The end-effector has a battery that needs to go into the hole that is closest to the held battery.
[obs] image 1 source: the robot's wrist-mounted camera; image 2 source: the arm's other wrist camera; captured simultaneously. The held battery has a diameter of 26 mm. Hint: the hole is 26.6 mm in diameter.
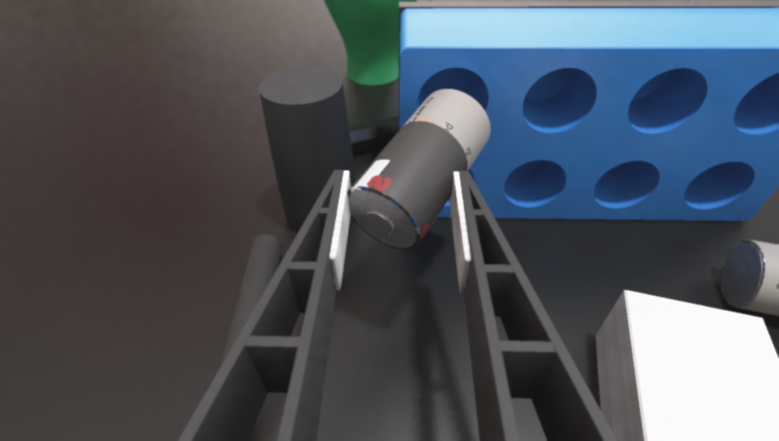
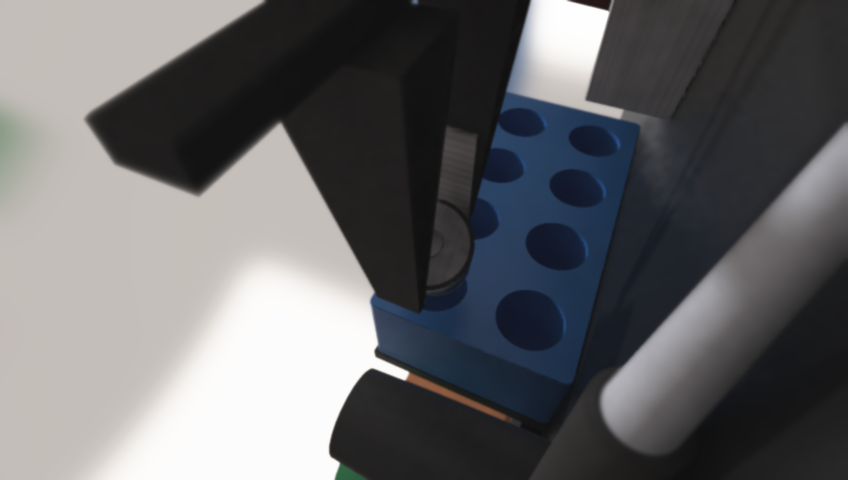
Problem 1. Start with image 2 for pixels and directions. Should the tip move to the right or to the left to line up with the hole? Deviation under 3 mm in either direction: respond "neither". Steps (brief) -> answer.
Tip at (435, 261), hole at (435, 283)
Gap along the axis ≈ 14.1 mm
Pushed straight in, it lands at (435, 283)
Its miss has a component of 0.0 px to the left
Scale that way ≈ 2.48 px/mm
Offset = 0.0 / 2.48 = 0.0 mm
So: neither
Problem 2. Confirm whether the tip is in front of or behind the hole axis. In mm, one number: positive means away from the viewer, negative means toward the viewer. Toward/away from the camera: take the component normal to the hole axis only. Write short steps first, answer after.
Image 2: tip at (435, 261), hole at (435, 283)
Image 1: tip at (456, 121), hole at (452, 101)
Let g be the gap along the axis, d the offset away from image 2's camera, and s the offset to the right in image 2
s ≈ 0.0 mm
In image 2 it looks 8.0 mm out along the axis: 0.57 g + 0.82 d = 8.0
In image 1 it looks 0.0 mm across the axis (right is positive): 0.99 d + 0.16 s = 0.0
Solving: g = 14.0 mm, d = 0.0 mm
So: 0.0
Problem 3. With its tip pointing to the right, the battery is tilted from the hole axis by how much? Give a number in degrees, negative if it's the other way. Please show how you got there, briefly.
Tip at (435, 261)
20 mm back along its center line: (432, 255)
If it were straight, that would be at (436, 227)
The difference has a component of 3.0 px to the left
At about 2.92 px/mm, that's 3.0 / 2.92 = 1.0 mm
Its rear end leans asin(1.0 / 20) = 3° that way, so its tip points to the right
So: 3
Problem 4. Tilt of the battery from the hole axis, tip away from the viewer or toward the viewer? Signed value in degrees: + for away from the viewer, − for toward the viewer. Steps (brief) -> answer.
If it were straight, the battery would be seen about 37° from end-on
It's seen about 7° from end-on
Its rear end leans 37 - 7 = 30° toward the viewer, so its tip points away from the viewer
So: 30
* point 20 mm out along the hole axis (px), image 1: (457, 130)
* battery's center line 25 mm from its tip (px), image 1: (421, 166)
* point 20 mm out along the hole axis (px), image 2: (436, 252)
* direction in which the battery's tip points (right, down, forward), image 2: [0.07, 0.15, 0.99]
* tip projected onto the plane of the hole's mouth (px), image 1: (452, 101)
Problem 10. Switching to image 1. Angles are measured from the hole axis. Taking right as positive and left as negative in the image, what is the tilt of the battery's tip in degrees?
31°
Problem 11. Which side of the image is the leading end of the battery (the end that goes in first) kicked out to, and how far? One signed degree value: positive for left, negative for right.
-31°
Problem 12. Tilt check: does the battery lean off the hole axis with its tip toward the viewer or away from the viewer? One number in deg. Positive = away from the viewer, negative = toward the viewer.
-2
